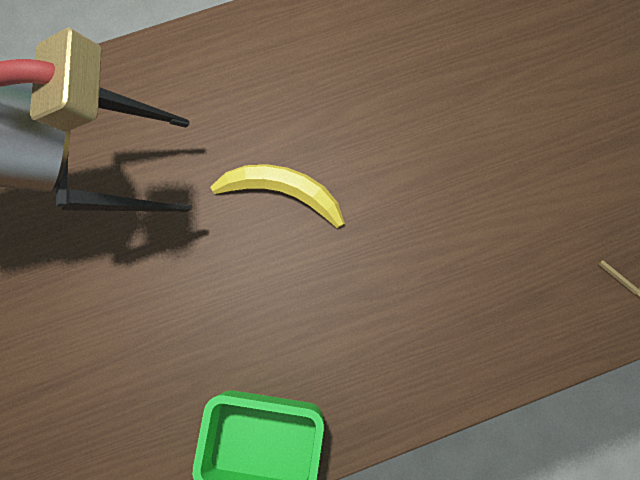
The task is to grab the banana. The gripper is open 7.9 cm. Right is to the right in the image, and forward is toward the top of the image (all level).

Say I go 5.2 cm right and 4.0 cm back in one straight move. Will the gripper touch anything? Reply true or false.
false
